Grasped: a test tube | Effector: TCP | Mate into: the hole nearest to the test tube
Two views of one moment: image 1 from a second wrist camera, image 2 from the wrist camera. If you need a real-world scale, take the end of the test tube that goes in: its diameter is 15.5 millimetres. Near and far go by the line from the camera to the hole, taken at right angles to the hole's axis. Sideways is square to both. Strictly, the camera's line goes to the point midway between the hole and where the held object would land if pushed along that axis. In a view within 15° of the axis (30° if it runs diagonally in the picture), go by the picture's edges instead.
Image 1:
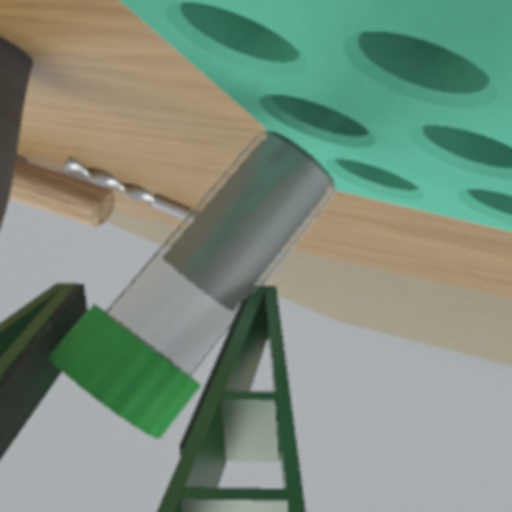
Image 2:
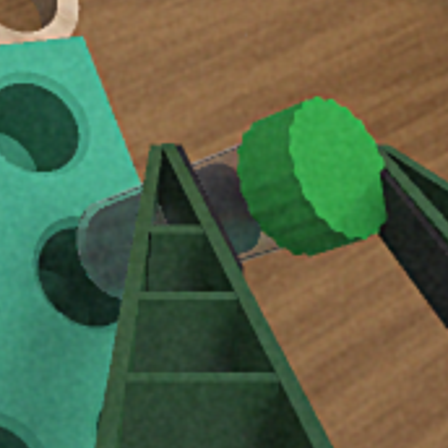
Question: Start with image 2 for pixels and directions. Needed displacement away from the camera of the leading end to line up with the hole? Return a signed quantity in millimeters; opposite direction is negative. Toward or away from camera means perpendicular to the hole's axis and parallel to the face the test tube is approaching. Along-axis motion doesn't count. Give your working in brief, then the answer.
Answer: Image 2: leading end at x=111, y=250, hole at x=90, y=272
Image 1: leading end at x=300, y=159, hole at x=317, y=122
Let g be the gap along the axis, d the offset away from image 2's camera, and s the offset downward in image 2
s ≈ -0.4 mm
In image 2 it looks 4.6 mm out along the axis: 0.55 g + 0.83 d = 4.6
In image 1 it looks 6.4 mm out along the axis: 0.96 g + 0.23 d - 0.15 s = 6.4
Solving: g = 6.3 mm, d = 1.4 mm
Answer: -1.4

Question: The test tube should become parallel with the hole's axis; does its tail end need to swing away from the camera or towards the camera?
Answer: Towards

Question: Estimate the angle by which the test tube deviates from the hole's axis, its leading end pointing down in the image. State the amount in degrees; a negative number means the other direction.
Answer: -15
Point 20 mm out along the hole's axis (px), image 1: x=271, y=240
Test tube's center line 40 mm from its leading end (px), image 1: x=124, y=373
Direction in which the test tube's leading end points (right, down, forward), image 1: [0.57, -0.74, 0.36]
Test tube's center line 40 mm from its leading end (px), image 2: x=316, y=175
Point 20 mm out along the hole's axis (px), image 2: x=147, y=222
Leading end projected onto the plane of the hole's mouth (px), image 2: x=94, y=265
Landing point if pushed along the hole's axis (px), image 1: x=314, y=123
